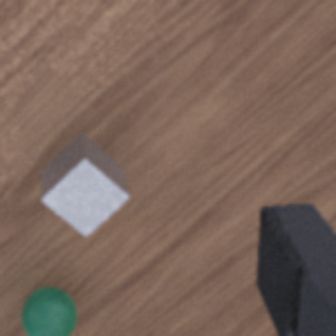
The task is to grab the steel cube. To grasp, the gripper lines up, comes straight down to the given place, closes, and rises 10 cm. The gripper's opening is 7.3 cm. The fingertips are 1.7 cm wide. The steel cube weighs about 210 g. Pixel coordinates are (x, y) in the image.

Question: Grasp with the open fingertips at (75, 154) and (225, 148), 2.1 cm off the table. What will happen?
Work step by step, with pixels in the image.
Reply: Way in: a finger hits the steel cube at (75, 167).
Answer: A finger hits the steel cube on the way in.
